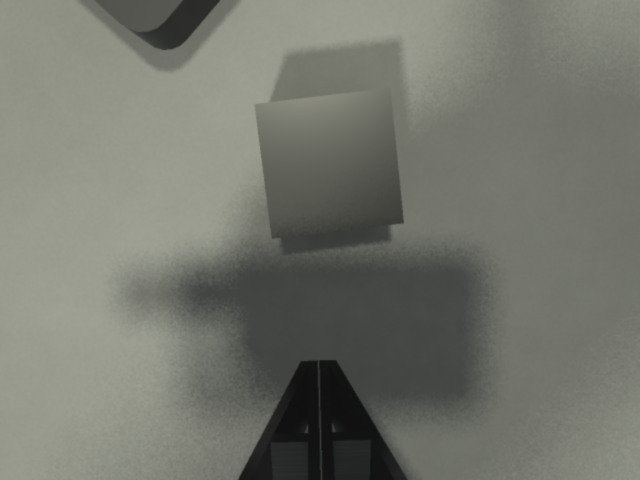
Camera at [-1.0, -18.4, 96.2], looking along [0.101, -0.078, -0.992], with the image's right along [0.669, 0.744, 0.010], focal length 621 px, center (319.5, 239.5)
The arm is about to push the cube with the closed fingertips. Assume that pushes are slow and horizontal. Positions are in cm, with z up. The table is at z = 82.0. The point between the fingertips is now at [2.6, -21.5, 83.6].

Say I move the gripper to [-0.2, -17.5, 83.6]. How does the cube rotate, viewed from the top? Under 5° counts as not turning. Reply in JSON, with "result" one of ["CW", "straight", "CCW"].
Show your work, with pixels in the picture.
The push goes from [319, 386] to [369, 161].
In the picture, it goes mostly up.
The center of mass is at [328, 164].
The push's line passes right of the center of mass.
Pushing up, right of the center of mass, turns it counterclockwise.
Answer: {"result": "CCW"}

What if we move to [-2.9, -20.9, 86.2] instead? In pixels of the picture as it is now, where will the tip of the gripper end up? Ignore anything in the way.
[118, 178]

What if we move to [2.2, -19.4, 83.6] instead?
[376, 308]
